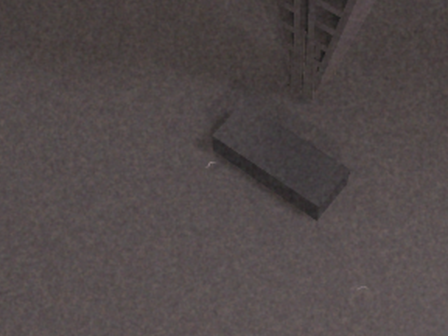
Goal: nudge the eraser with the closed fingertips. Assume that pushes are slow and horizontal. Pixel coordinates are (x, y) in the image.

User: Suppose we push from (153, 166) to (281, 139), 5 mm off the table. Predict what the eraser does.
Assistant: It slides, and turns clockwise by about 55° (seen from above).
